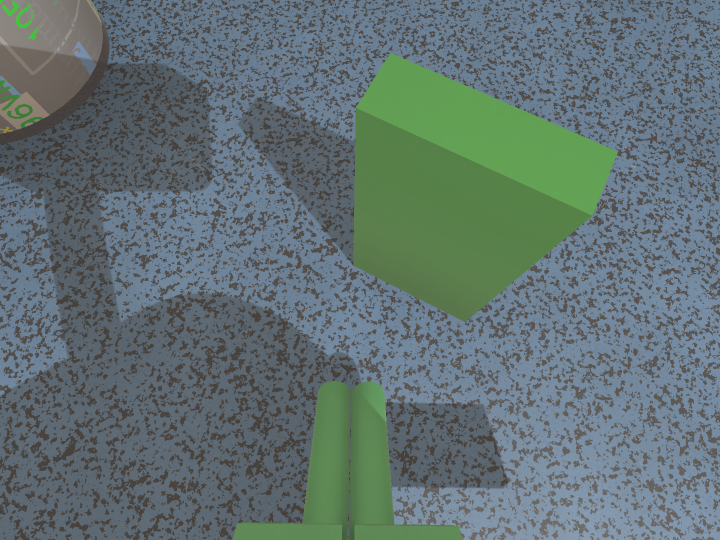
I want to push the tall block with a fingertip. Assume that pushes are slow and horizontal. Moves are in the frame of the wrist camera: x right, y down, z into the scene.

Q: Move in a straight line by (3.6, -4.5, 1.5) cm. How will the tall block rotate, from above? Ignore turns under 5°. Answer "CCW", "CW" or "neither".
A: CCW

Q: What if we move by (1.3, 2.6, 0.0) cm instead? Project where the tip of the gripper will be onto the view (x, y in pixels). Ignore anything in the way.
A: (398, 498)
